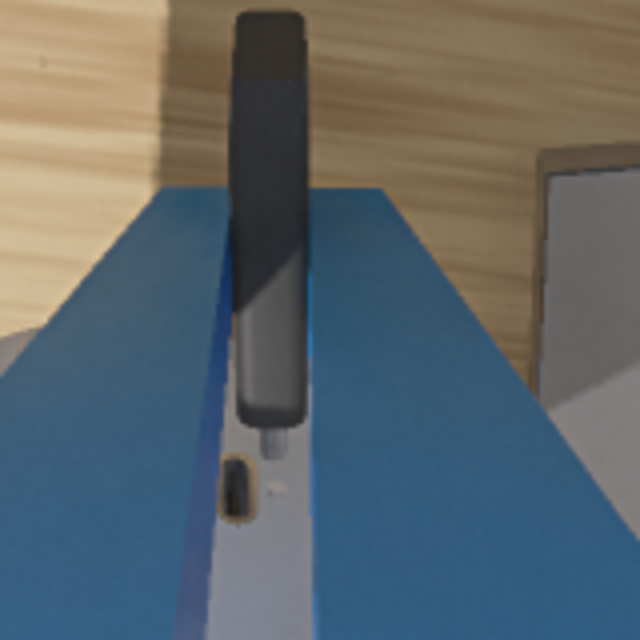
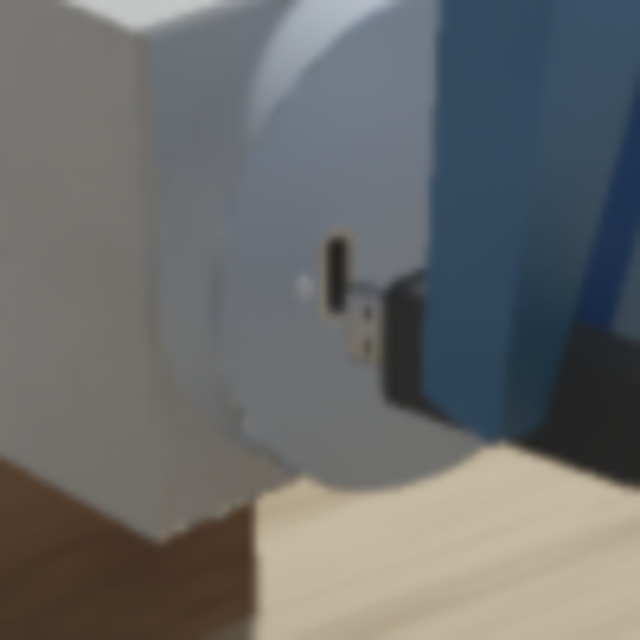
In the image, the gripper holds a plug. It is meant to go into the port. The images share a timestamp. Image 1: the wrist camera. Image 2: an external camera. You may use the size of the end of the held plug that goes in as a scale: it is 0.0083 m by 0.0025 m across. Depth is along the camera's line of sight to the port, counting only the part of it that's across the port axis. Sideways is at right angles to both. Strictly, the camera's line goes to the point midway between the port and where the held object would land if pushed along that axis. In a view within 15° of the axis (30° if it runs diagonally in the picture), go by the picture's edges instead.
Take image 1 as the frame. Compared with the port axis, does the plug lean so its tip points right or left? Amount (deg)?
6° right

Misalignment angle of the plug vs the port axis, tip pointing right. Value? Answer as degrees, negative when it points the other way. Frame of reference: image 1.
6

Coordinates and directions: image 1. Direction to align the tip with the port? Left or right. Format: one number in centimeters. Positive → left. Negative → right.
0.3

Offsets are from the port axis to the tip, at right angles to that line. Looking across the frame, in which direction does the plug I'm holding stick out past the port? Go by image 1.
To the right.

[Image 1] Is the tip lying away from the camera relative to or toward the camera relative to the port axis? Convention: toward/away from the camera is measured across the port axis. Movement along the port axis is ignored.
Away

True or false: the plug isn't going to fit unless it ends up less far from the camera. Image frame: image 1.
True

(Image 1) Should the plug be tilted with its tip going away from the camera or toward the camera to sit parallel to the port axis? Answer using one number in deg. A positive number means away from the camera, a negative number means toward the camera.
-2
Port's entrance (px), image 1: x=236, y=488
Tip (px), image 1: x=273, y=433
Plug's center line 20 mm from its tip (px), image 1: x=271, y=283
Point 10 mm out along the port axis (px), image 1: x=244, y=420
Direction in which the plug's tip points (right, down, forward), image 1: [-0.01, 0.77, 0.64]
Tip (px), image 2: x=354, y=318
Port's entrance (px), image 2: x=337, y=276
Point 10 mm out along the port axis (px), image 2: x=398, y=305
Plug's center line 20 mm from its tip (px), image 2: x=496, y=368
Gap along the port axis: 0.7 cm
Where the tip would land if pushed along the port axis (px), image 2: x=311, y=298
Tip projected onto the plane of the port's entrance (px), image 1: x=266, y=480
